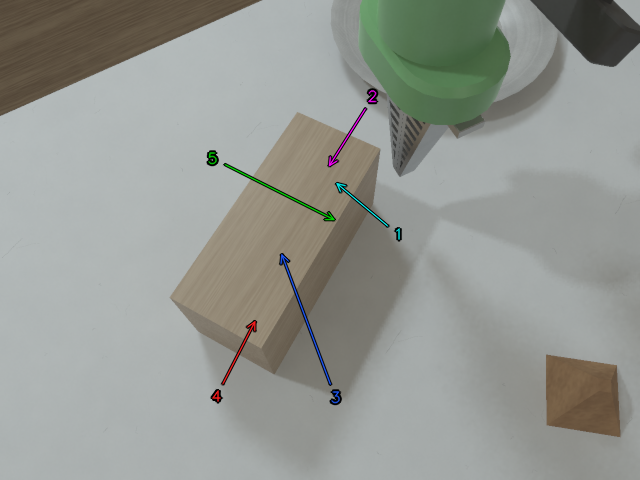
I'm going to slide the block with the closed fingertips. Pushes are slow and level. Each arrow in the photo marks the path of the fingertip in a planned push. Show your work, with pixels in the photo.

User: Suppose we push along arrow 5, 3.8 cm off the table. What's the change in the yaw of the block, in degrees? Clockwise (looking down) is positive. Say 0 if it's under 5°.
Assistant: Center of mass: (285, 243)
Path: (225, 164) to (333, 219)
Looking along the push, its line passes 3.3 cm left of the center of mass.
Pushing on the left turns it clockwise.
Answer: 42
